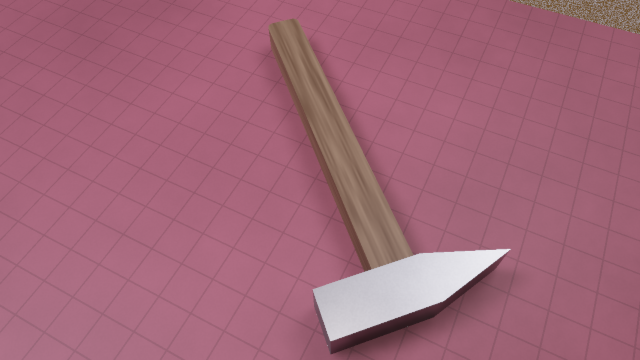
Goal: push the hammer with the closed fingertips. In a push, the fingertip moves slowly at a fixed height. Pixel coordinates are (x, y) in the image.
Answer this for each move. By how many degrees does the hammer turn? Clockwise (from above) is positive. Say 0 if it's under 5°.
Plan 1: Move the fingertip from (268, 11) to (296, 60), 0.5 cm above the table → 0
